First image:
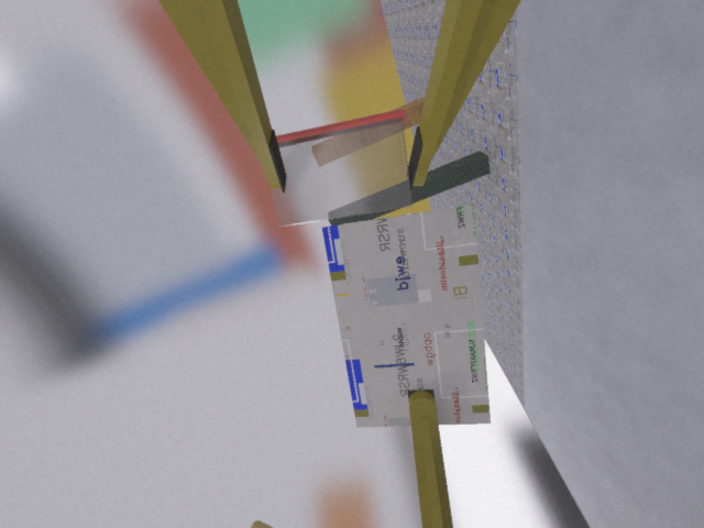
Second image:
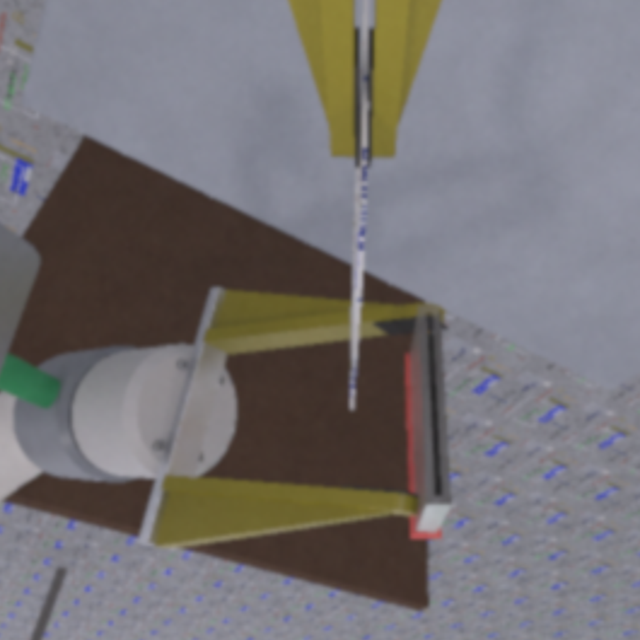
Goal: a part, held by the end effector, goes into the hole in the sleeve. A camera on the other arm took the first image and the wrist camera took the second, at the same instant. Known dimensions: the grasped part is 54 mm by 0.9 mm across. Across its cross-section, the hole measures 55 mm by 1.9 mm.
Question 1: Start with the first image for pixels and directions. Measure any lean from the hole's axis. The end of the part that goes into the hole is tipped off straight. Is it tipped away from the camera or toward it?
toward
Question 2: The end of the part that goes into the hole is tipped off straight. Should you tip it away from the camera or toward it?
away
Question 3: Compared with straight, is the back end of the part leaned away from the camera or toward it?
Away from the camera
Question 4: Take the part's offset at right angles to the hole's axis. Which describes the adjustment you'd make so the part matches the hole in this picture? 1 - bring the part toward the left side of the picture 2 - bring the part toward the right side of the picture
1
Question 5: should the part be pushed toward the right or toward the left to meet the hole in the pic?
toward the left
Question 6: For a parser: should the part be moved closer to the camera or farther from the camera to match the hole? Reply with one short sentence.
It should be moved farther from the camera.
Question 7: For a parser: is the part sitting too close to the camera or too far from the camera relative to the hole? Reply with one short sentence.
It is too close to the camera.
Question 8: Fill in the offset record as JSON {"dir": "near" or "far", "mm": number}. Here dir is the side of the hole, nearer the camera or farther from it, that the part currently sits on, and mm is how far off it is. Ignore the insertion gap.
{"dir": "near", "mm": 25.0}
